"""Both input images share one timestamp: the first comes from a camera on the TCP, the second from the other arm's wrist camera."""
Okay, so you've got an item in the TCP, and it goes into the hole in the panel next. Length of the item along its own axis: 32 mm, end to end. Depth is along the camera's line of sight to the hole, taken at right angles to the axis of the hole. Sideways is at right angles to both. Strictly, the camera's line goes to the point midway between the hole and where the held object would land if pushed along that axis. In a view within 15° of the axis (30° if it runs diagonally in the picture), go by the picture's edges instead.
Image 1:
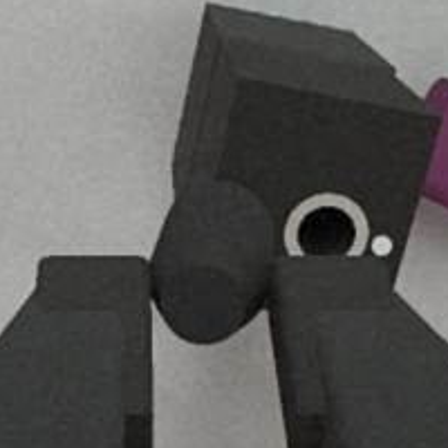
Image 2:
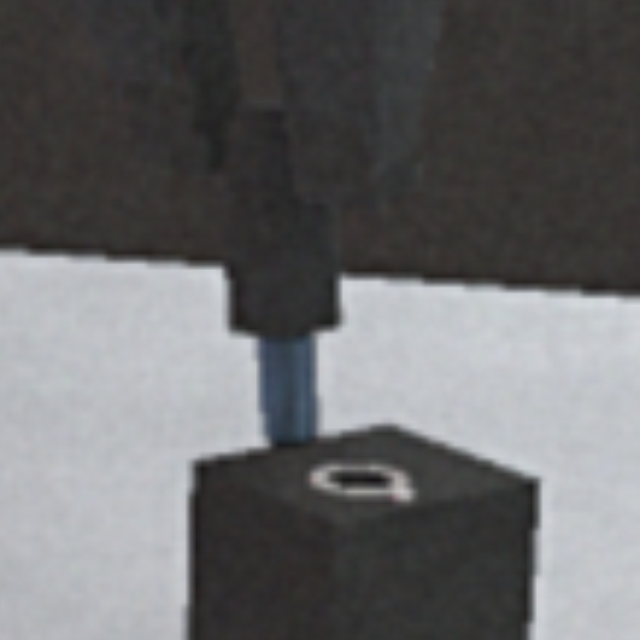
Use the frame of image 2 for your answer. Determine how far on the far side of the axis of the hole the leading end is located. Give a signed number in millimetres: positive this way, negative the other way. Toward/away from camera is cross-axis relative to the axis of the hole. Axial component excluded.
+9
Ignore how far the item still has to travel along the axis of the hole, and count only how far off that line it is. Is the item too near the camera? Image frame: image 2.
No
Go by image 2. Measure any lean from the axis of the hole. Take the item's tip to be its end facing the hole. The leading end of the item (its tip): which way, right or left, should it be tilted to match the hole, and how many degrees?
Left, 5°
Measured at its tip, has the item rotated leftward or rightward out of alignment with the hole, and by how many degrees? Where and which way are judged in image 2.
Rightward, 5°
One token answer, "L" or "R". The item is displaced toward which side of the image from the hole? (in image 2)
L
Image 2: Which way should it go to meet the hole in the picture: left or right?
Right
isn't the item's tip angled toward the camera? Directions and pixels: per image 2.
yes
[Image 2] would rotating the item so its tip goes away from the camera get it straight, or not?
yes
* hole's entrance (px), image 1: (326, 234)
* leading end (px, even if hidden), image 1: (224, 205)
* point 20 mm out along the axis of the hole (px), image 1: (355, 295)
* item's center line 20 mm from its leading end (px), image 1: (211, 263)
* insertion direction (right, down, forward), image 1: [0.03, -0.36, 0.93]
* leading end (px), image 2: (291, 443)
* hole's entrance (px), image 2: (359, 479)
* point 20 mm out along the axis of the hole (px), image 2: (369, 261)
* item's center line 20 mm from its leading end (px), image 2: (280, 230)
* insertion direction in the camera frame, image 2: [-0.03, 0.97, 0.24]
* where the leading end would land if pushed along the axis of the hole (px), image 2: (291, 446)
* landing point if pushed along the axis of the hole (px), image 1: (223, 205)
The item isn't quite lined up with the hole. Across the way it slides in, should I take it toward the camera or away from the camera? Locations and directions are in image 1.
away
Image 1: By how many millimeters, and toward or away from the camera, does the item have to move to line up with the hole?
7 mm away from the camera.
